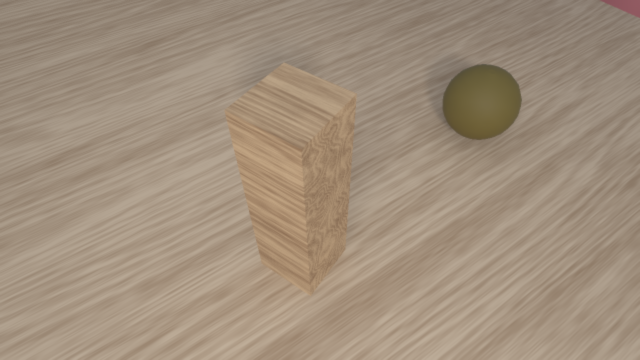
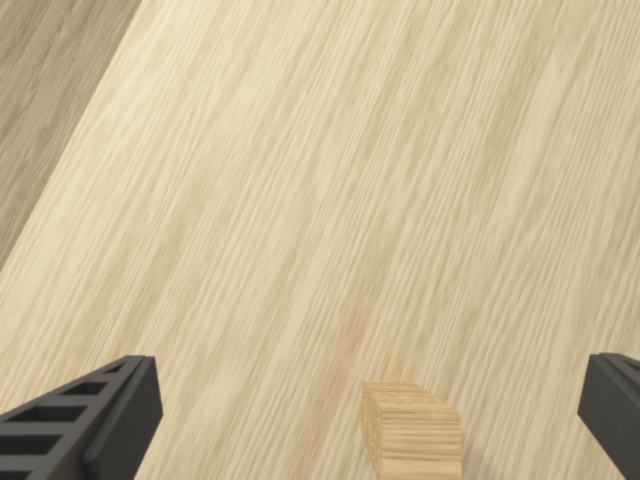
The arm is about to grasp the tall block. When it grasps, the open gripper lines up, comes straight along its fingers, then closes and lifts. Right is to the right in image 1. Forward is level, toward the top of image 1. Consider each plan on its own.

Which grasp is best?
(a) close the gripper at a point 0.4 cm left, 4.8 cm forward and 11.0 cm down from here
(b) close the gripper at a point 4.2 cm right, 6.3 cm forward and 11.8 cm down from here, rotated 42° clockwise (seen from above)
(a)

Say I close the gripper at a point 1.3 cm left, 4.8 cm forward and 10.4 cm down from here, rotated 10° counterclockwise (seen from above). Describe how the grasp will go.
The fingers miss it, and close on air.

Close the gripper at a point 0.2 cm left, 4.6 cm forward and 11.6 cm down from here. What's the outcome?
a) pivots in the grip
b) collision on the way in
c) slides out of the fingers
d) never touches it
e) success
e

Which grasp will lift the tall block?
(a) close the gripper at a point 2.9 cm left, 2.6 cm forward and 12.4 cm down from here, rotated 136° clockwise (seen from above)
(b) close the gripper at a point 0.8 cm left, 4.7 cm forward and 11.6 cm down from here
(b)

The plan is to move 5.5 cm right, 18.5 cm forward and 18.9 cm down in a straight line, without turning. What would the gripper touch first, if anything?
The ball

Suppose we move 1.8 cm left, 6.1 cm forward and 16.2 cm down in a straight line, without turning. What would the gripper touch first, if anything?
The tall block

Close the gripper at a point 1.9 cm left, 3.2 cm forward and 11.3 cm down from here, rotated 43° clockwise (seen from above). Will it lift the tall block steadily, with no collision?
No

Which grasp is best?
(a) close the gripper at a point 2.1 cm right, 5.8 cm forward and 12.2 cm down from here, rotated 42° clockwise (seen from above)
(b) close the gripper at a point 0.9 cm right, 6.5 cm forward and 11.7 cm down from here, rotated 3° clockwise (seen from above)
(b)

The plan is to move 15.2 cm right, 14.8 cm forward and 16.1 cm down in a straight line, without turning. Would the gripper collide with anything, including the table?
No.

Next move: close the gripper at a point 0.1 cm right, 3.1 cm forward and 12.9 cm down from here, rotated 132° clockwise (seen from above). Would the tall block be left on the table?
Yes
